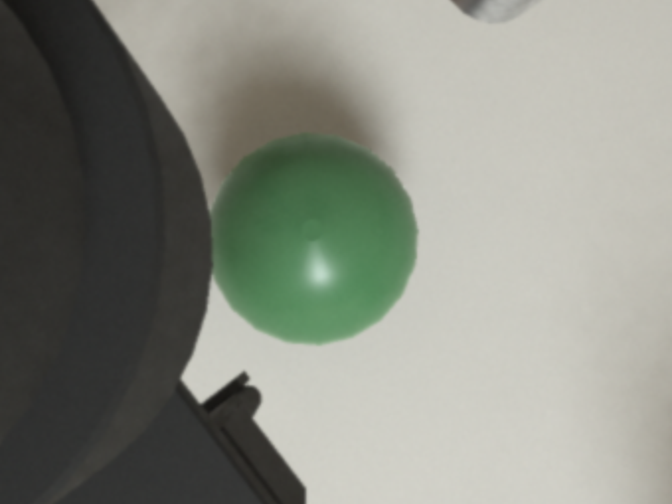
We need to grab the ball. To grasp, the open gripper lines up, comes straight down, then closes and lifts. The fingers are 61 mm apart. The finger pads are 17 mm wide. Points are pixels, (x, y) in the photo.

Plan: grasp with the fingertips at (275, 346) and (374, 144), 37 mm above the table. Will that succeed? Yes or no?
Yes
